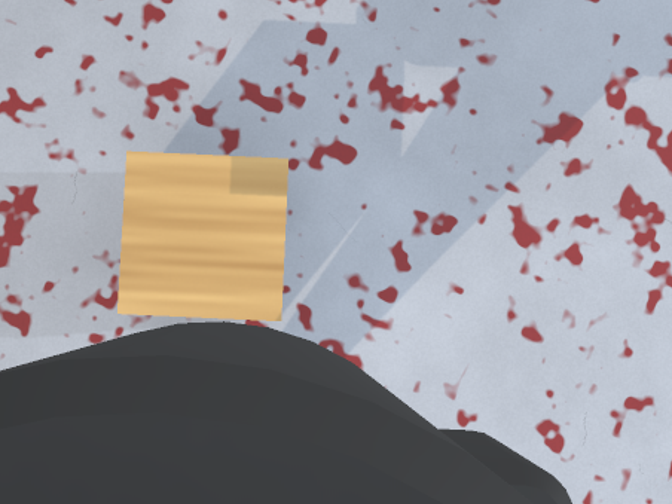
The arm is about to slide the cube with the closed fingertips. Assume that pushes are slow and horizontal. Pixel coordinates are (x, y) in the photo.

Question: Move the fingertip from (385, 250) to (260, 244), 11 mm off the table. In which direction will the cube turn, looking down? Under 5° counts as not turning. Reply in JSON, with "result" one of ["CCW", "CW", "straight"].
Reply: {"result": "straight"}
